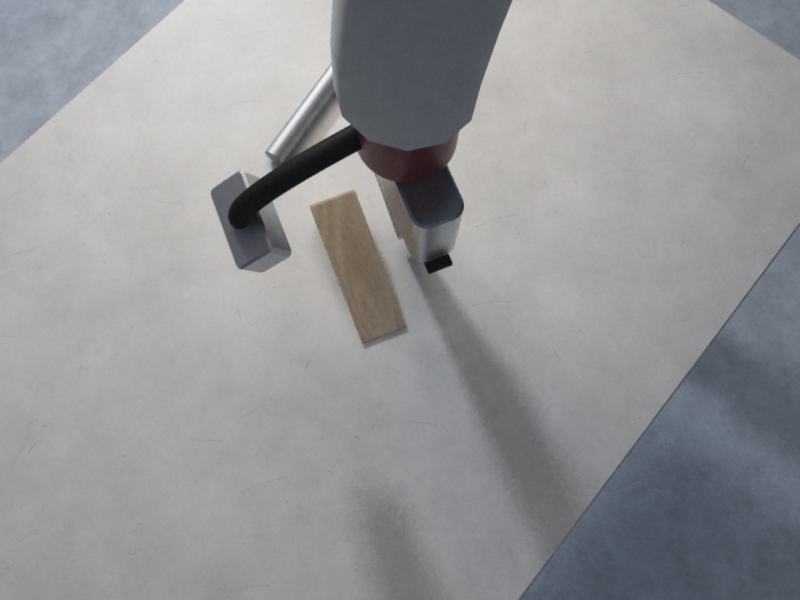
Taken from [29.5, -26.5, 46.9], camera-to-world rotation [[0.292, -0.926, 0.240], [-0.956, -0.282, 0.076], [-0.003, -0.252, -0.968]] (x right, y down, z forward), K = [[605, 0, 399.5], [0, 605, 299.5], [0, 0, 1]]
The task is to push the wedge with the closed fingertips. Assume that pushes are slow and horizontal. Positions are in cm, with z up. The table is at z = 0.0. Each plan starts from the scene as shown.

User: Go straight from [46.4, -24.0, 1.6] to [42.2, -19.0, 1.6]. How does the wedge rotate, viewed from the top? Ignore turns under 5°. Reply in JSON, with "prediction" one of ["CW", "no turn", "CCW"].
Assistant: {"prediction": "CW"}

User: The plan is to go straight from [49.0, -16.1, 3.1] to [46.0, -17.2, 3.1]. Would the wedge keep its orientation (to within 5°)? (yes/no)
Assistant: yes

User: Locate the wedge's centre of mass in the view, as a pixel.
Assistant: [352, 252]

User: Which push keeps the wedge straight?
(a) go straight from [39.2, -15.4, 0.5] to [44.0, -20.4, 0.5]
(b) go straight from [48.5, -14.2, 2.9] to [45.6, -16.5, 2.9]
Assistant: (b)

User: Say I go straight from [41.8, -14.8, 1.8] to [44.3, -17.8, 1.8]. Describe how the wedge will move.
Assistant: It slides, and turns clockwise by about 10° (seen from above).

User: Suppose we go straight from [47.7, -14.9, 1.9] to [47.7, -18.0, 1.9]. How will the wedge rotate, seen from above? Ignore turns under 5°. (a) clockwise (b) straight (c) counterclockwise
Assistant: a

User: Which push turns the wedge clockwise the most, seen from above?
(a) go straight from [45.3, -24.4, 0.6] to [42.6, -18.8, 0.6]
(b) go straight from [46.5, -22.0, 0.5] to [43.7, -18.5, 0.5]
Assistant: (a)

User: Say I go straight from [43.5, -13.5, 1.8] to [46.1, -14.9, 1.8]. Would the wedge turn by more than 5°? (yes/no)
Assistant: yes
